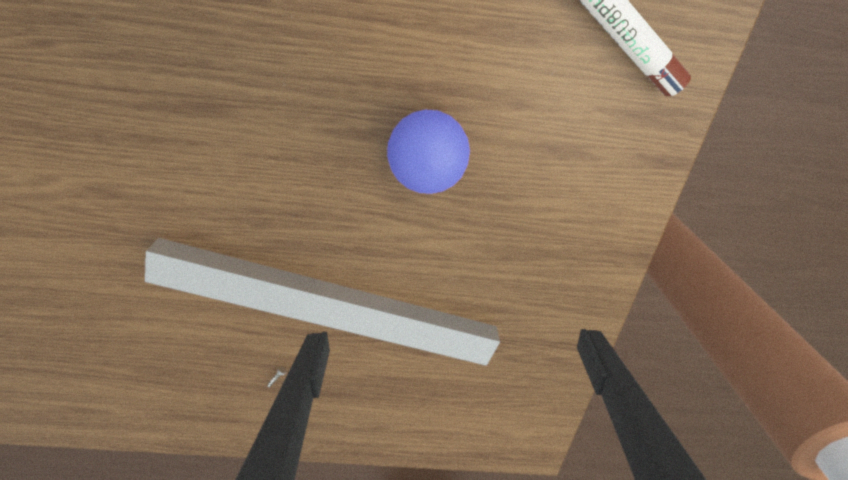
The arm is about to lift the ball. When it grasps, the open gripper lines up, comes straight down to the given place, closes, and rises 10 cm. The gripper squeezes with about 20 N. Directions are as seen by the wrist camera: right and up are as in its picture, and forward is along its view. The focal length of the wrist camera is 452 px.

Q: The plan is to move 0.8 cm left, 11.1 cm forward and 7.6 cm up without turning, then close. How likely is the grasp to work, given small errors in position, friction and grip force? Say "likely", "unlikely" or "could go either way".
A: likely
